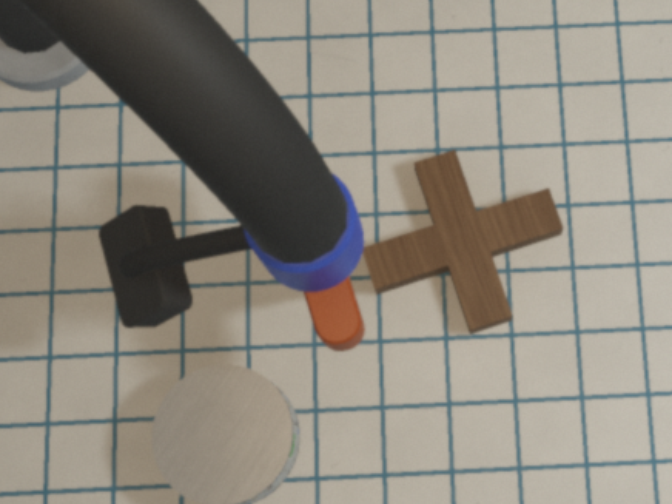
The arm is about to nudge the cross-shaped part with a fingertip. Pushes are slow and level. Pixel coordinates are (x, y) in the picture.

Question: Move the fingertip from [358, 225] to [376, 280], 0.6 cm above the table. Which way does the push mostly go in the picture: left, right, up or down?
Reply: down

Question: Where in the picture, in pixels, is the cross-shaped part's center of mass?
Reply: [462, 241]

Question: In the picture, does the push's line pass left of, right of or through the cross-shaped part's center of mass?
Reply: Left of it

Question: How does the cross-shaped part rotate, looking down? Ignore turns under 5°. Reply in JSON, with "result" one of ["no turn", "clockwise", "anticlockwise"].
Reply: {"result": "anticlockwise"}
